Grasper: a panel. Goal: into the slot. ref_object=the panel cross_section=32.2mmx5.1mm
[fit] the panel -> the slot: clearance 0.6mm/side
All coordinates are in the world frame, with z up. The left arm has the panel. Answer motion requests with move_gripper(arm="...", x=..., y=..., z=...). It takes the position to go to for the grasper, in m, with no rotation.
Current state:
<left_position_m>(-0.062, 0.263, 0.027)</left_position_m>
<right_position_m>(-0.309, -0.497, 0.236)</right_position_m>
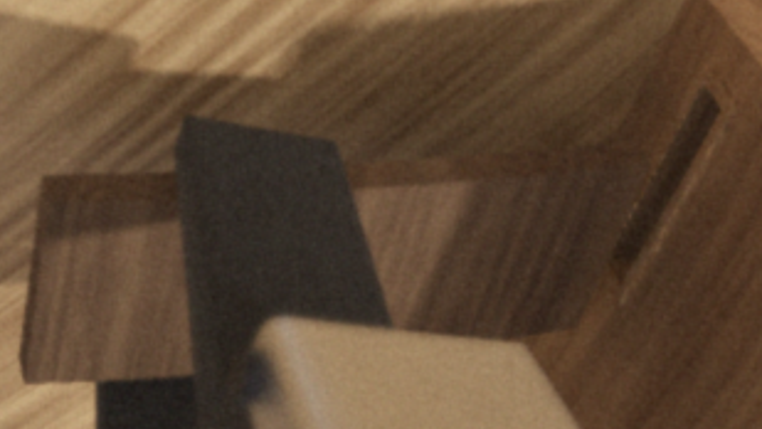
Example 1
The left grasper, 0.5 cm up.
move_gripper(arm="left", x=-0.062, y=0.263, z=0.032)
